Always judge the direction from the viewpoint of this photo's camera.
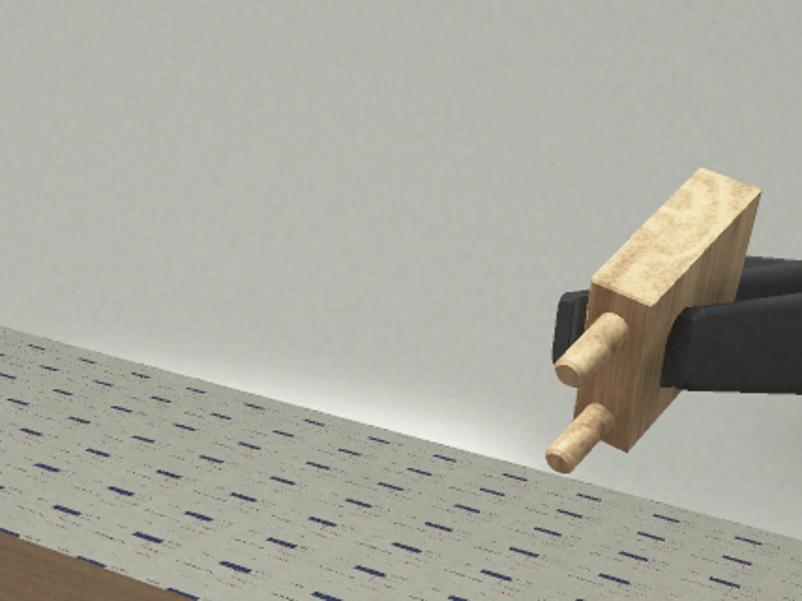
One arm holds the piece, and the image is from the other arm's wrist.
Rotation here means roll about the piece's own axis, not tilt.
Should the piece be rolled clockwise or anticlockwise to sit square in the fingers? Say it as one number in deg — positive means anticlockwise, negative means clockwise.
20
